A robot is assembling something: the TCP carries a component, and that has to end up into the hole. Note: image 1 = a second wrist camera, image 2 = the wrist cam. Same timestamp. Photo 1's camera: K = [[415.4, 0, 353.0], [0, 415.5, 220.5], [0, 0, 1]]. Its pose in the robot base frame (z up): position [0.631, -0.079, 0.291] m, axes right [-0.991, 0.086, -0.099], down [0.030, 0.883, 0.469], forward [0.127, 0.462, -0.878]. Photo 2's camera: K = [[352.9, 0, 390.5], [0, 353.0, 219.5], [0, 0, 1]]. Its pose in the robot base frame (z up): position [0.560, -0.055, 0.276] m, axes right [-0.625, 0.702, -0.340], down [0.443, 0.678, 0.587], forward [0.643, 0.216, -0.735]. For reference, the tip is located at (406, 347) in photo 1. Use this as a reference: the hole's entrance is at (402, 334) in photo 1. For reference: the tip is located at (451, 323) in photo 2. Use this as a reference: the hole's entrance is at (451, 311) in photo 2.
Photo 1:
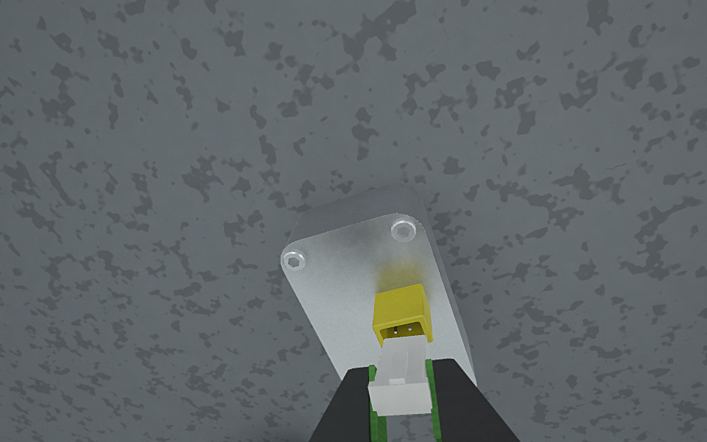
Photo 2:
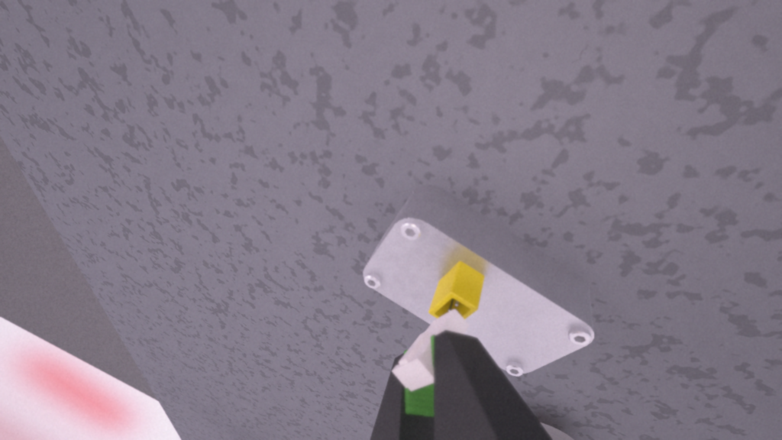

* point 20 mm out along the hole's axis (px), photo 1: (403, 395)
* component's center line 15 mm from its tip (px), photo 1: (402, 380)
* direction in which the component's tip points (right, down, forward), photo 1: [0.19, -0.21, 0.96]
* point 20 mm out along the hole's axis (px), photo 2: (436, 367)
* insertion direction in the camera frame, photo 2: [0.34, -0.59, 0.73]
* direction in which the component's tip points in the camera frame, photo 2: [0.56, -0.41, 0.72]
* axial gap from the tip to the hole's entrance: 0.49 cm
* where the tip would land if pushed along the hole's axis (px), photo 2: (454, 310)
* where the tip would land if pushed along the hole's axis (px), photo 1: (406, 334)

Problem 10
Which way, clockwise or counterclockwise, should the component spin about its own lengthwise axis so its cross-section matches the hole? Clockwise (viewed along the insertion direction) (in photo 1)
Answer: counterclockwise

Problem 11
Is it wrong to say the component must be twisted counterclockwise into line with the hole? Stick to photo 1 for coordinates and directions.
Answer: No

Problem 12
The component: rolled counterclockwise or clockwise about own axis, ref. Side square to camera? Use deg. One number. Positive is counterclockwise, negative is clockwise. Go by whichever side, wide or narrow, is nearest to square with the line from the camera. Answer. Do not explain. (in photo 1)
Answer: 17

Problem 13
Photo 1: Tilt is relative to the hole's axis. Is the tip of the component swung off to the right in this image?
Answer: Yes.

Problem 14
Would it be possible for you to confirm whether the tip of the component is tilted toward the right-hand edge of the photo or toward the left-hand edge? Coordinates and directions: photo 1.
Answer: It is tilted toward the right-hand edge.

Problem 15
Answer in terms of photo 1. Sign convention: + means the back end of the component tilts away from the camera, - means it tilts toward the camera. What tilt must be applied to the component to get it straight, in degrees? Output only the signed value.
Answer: +16

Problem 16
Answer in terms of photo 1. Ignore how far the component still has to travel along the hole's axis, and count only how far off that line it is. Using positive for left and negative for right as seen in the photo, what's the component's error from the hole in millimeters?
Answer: -1.0 mm

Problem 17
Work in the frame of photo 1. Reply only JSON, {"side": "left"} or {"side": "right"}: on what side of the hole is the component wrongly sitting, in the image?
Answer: {"side": "right"}

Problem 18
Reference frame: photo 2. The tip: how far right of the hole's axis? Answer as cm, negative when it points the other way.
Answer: 0.07

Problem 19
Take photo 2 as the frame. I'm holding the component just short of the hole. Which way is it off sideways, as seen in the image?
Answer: Right.
